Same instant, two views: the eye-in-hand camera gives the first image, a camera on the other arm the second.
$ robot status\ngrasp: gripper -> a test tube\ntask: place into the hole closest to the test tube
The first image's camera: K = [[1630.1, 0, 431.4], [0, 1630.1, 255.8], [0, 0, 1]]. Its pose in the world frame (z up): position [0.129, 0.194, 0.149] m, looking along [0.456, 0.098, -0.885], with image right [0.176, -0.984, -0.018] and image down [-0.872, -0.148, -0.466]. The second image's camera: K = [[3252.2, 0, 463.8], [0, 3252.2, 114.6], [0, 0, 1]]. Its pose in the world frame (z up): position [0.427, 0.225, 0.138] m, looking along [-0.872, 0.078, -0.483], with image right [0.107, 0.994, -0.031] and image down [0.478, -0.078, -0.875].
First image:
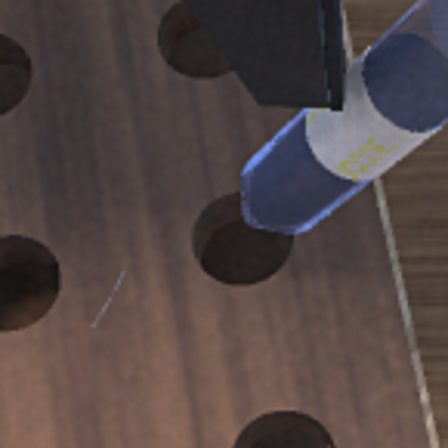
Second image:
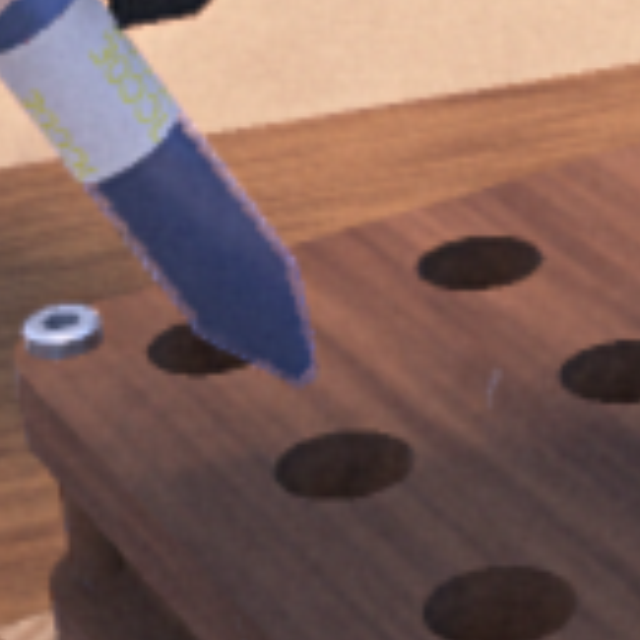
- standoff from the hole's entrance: 8 mm
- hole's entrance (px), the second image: [344, 464]
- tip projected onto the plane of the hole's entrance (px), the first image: [260, 243]
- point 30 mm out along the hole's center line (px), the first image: [211, 123]
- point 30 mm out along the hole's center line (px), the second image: [304, 122]

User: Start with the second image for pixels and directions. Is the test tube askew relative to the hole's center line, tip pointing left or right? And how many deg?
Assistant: right, 27°

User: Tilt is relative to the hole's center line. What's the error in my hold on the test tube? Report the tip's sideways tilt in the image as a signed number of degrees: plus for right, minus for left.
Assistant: 27°
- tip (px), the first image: [253, 216]
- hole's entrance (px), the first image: [242, 238]
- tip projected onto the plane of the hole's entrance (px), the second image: [317, 465]

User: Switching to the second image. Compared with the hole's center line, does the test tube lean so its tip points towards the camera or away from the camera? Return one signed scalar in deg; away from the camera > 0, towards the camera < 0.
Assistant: 4

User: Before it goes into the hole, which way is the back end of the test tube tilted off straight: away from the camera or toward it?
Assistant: The back end is tilted 4° toward the camera.

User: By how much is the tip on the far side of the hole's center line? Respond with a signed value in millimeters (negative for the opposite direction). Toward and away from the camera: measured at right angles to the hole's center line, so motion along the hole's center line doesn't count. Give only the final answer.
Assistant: 0
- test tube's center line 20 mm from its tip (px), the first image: [328, 152]
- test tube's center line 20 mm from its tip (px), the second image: [166, 192]
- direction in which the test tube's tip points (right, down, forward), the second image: [0.52, 0.74, 0.42]
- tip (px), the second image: [306, 376]
